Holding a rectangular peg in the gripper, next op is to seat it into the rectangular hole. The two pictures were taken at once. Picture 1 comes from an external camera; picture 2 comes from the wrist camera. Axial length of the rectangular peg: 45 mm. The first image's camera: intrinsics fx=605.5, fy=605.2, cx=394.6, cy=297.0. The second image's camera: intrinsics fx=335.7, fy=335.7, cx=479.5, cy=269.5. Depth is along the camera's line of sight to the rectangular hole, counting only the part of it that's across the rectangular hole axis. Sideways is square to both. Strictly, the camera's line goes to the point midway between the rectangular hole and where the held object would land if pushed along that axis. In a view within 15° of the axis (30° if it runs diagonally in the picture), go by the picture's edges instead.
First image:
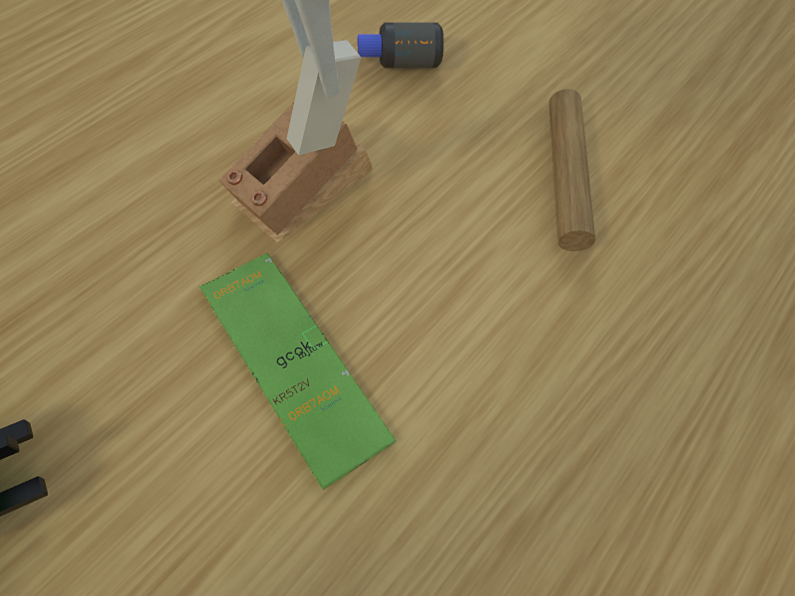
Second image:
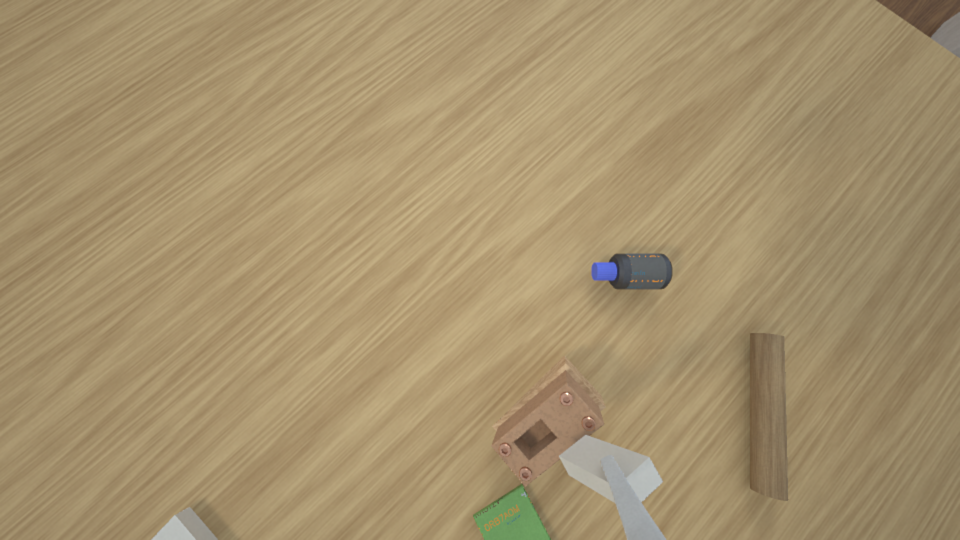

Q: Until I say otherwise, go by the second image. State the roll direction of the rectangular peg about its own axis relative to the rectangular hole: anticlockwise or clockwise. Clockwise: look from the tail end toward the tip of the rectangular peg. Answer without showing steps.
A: Clockwise
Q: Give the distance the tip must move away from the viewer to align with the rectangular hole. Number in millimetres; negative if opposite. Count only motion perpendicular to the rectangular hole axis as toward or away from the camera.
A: -0.1
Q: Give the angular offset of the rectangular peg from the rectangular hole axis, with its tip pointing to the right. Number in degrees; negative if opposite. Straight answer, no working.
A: -27
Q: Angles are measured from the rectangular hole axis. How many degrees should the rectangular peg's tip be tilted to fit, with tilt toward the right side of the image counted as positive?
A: 27°
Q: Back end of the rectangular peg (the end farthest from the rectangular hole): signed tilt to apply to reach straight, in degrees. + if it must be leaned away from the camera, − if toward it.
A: 18°
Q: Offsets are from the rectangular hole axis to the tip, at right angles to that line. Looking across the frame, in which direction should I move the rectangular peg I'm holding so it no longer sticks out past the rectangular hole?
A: To the left.
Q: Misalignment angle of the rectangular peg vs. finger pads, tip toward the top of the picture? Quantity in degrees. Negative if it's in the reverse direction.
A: -2
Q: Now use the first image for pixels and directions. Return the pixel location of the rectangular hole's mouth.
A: [269, 159]
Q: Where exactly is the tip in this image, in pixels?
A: [310, 143]
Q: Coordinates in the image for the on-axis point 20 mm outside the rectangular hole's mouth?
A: [252, 135]
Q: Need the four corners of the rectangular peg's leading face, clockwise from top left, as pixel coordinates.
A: [288, 140], [322, 132], [332, 146], [298, 154]
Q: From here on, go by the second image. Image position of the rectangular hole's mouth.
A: [534, 440]
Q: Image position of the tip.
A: [576, 454]
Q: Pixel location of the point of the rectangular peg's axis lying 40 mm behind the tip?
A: [632, 480]
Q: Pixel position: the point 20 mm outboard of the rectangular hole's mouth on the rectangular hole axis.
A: [532, 462]
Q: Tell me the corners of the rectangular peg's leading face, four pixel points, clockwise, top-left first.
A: [559, 456], [584, 436], [593, 452], [568, 472]
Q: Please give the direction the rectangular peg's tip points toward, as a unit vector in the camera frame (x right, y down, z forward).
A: [-0.25, 0.27, 0.93]
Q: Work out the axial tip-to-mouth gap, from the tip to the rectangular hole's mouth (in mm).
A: 8.1 mm
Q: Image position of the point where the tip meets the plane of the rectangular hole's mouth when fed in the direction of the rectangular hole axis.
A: [575, 445]
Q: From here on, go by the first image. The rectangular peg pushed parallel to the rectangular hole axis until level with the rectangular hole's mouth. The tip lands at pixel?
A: [316, 153]
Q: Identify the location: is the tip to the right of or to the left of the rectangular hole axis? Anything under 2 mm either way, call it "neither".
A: Right
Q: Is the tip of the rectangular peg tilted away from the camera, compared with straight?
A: No
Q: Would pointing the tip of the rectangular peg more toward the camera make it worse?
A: Yes
